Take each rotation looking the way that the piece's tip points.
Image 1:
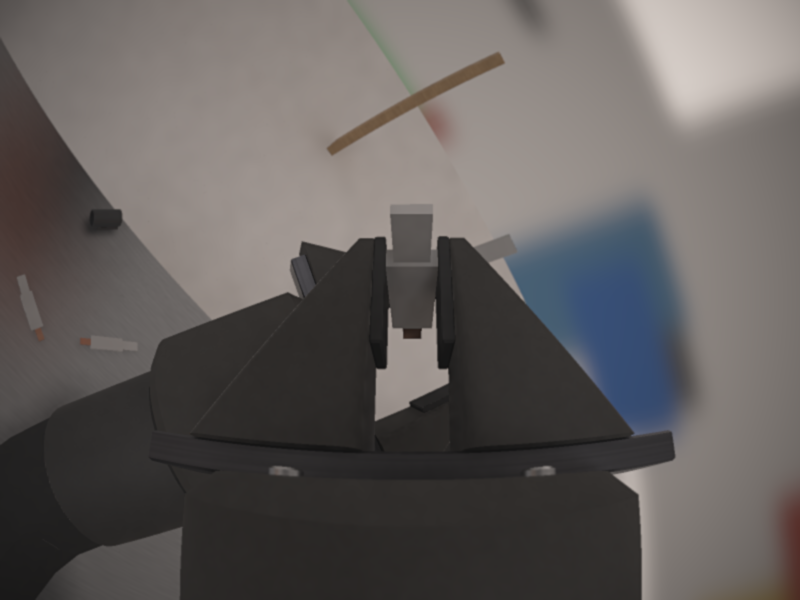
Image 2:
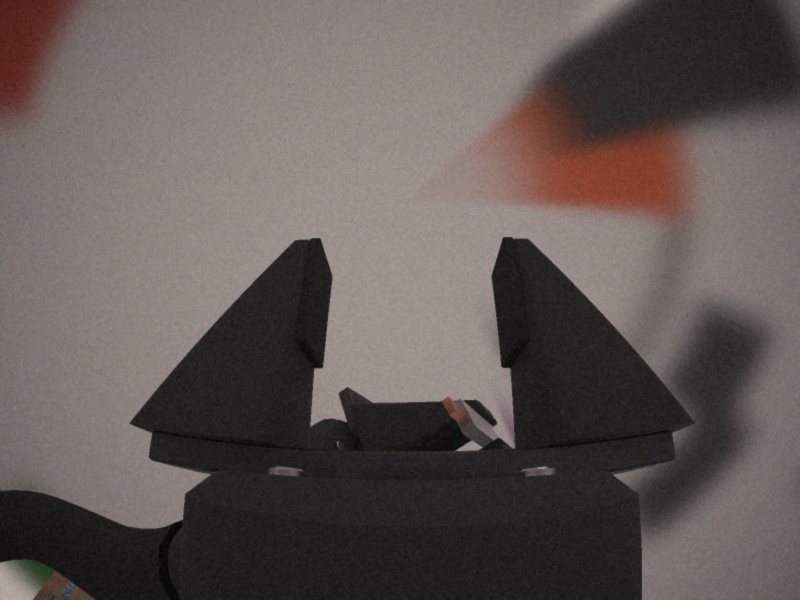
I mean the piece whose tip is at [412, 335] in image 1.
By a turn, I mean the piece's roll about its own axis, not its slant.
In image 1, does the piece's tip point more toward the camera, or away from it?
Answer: away
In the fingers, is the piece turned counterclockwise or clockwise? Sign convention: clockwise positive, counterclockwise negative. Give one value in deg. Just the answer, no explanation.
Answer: 0
